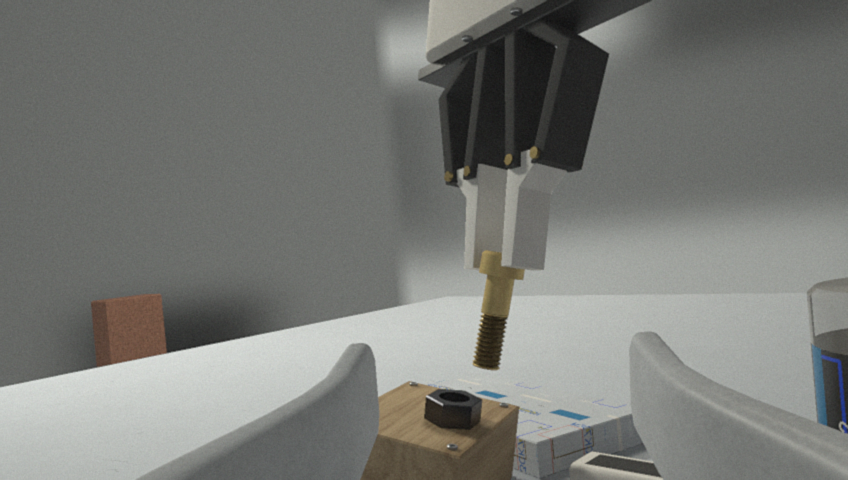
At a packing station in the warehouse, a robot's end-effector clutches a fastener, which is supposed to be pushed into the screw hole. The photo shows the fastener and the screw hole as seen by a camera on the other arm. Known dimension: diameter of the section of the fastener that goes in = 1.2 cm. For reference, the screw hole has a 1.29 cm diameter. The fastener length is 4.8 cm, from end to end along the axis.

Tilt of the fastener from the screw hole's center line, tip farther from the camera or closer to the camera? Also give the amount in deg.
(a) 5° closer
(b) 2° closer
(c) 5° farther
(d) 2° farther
a
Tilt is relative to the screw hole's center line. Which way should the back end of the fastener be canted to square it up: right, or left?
It should be canted left.
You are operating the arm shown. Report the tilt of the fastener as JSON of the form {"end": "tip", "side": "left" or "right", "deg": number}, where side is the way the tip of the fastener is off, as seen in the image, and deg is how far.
{"end": "tip", "side": "left", "deg": 4}
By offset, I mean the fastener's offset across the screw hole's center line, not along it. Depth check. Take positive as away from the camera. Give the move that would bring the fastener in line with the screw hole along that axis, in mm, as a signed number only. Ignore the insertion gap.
-9.7
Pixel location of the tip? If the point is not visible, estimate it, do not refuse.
[485, 367]
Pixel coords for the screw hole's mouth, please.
[454, 397]
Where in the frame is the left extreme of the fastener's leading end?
[472, 364]
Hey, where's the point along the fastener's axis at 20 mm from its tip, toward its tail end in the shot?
[493, 319]
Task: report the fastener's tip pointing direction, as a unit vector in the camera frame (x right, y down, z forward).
[-0.16, 0.99, 0.02]
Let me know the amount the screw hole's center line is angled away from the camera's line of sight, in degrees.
72
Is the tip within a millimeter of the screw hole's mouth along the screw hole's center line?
no
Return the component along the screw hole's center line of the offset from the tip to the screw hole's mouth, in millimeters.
11.2
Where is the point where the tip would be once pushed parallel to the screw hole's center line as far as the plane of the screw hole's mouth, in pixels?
[483, 393]
